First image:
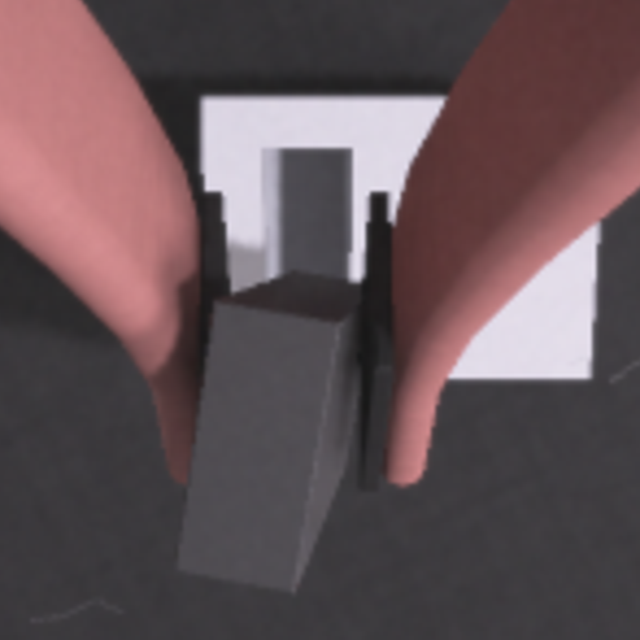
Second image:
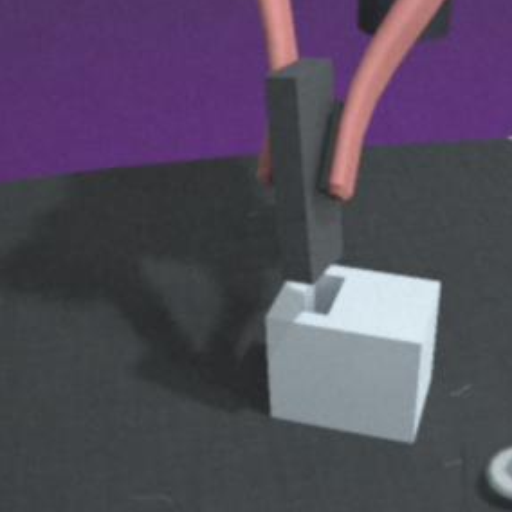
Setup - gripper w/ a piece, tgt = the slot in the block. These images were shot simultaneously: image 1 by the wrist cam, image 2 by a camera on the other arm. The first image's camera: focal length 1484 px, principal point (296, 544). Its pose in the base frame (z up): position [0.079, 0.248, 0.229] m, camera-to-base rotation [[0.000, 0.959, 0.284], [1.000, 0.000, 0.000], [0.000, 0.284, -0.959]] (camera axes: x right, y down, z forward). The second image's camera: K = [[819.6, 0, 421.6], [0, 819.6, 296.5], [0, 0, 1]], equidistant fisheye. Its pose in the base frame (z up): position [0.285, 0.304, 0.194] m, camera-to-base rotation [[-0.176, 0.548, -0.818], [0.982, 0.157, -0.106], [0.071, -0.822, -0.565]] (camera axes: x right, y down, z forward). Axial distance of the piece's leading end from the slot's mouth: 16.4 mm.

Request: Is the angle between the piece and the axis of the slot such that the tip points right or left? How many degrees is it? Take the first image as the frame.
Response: right, 5.7°

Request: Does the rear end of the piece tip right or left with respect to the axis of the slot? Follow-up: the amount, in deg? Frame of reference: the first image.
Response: left, 5.7°

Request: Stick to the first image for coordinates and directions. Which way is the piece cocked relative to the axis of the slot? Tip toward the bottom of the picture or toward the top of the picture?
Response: down

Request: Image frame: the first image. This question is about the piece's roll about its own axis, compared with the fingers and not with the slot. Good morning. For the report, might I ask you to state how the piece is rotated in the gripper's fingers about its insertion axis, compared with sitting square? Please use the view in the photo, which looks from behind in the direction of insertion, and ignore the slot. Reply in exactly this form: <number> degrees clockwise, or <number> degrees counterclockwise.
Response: 9.4 degrees clockwise

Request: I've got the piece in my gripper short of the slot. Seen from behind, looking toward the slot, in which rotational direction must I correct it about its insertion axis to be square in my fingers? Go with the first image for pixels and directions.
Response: Counter-clockwise

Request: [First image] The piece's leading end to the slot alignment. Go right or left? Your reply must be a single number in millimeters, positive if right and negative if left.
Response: -1

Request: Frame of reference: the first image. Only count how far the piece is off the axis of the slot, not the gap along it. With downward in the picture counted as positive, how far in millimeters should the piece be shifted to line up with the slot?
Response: -12 mm

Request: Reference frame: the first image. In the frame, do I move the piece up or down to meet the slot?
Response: up

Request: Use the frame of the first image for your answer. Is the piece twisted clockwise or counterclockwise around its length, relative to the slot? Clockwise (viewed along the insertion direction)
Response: clockwise

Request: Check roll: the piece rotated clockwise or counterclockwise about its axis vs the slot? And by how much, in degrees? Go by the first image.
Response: clockwise, 9.2°
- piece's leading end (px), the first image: (320, 368)
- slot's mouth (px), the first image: (307, 241)
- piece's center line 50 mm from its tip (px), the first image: (263, 439)
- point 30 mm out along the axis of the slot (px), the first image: (310, 269)
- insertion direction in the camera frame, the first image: [0.00, -0.28, 0.96]
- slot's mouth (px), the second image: (321, 293)
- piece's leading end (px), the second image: (313, 267)
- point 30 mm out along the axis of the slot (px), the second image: (321, 202)
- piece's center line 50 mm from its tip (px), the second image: (299, 87)
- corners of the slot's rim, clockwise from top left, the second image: (314, 272), (346, 277), (328, 315), (294, 310)
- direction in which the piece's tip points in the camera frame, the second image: [0.01, 0.87, 0.50]
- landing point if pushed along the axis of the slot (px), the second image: (314, 316)
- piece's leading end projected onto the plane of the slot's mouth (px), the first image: (318, 344)
